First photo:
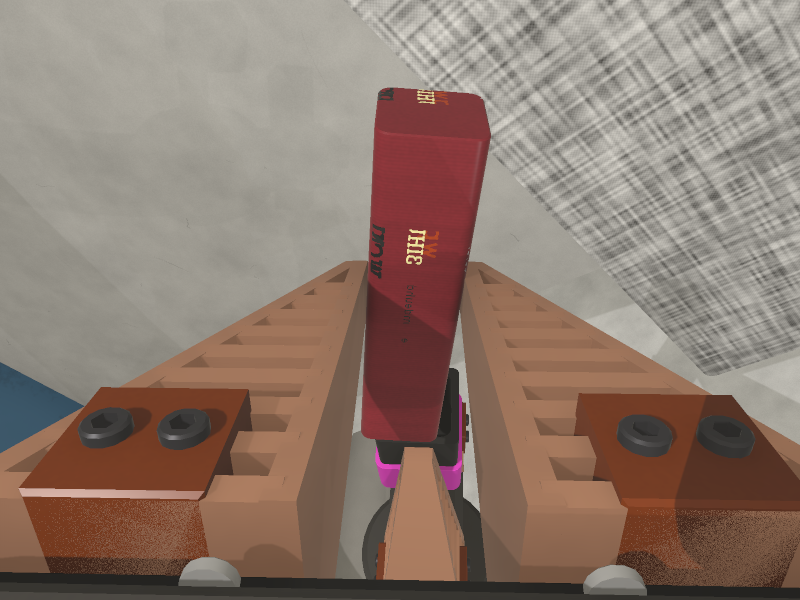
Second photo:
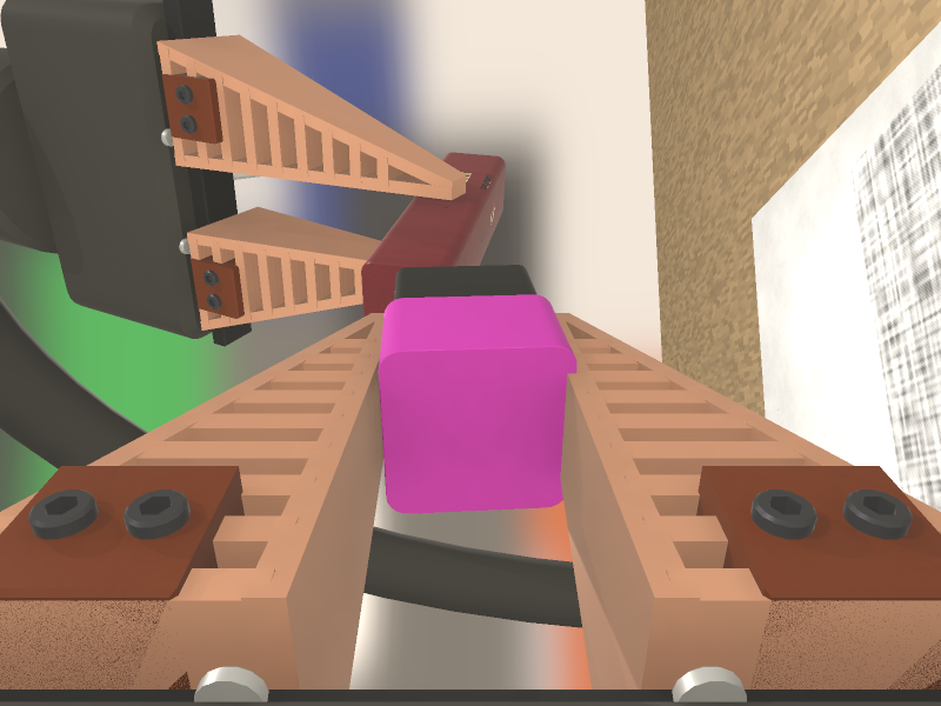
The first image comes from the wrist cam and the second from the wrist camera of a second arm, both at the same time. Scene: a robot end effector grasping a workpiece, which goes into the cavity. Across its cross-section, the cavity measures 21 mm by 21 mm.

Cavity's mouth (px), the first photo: [417, 403]
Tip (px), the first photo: [399, 410]
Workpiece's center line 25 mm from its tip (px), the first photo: [406, 345]
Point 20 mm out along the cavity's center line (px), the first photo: [415, 373]
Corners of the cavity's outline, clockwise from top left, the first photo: [386, 372], [452, 374], [451, 437], [381, 434]
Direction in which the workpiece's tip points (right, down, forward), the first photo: [-0.07, 0.75, 0.65]
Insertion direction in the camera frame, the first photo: [0.06, 0.56, 0.82]
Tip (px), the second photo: [404, 305]
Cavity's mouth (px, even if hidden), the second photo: [462, 326]
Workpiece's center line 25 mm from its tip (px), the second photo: [430, 260]
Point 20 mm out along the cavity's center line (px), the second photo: [457, 290]
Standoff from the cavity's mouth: 21 mm
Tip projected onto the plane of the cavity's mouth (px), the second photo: [403, 346]
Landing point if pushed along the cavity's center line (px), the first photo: [403, 440]
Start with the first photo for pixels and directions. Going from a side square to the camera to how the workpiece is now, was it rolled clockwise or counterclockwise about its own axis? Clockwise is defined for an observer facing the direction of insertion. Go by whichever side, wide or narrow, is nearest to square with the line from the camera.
Counterclockwise
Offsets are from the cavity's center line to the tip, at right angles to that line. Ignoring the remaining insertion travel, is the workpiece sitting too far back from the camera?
No.
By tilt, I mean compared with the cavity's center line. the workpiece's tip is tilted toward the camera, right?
yes
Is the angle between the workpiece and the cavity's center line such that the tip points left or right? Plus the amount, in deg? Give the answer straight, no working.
8 deg left
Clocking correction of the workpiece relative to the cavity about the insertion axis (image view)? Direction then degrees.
CW 2 deg
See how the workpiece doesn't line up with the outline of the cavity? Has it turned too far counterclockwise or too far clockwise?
counterclockwise
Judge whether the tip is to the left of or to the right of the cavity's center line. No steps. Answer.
Left
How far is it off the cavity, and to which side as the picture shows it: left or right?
5 mm to the left
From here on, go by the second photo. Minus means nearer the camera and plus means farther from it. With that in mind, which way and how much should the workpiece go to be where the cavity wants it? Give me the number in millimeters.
-4 mm
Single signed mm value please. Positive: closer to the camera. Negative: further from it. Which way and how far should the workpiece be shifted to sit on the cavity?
4
